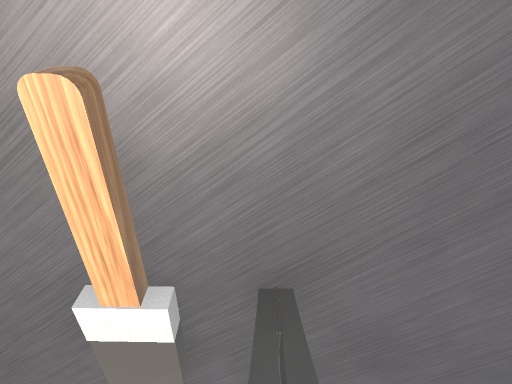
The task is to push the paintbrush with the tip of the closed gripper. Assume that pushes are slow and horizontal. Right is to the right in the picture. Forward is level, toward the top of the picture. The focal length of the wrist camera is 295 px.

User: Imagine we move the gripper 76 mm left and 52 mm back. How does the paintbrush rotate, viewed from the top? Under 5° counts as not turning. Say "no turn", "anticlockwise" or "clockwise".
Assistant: clockwise

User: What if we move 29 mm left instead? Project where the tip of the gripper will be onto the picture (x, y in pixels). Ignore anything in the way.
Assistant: (213, 298)

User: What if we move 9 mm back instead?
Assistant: (273, 310)
